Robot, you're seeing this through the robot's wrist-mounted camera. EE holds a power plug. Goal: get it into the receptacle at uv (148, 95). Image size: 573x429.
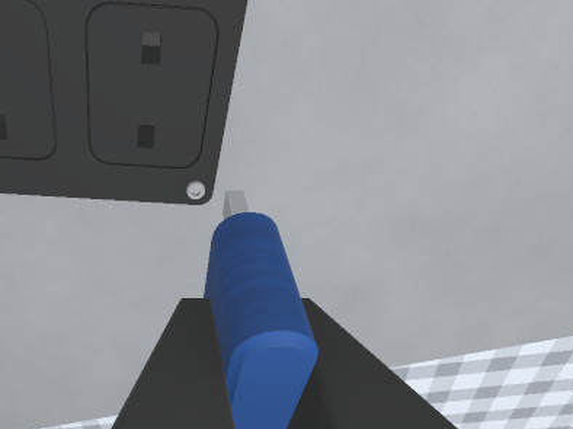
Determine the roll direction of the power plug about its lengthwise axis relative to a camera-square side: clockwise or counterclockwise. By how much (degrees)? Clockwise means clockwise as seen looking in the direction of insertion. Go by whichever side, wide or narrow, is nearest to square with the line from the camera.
Clockwise, 16 degrees

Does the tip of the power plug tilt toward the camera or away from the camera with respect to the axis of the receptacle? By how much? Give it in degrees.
Toward, 1 degree

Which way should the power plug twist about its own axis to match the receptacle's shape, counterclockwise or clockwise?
Clockwise

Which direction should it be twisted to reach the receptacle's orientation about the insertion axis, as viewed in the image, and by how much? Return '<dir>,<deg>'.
clockwise,3

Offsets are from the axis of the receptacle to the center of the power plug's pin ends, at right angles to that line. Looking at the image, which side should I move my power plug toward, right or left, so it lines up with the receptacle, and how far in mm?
Left, 17.0 mm

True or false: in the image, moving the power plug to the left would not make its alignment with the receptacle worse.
True

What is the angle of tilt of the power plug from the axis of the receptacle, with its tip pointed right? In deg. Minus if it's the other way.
-1

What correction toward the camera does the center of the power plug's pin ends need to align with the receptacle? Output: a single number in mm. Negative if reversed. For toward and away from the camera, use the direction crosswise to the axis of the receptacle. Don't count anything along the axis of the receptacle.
27.7

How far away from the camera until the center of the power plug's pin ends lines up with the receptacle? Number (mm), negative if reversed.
-27.7

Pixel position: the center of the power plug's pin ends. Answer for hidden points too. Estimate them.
(226, 238)

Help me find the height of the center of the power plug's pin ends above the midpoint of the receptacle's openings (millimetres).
29.0 mm

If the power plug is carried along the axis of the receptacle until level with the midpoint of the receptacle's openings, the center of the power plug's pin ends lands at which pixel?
(216, 182)

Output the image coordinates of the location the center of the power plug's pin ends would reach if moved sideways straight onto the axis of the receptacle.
(145, 143)
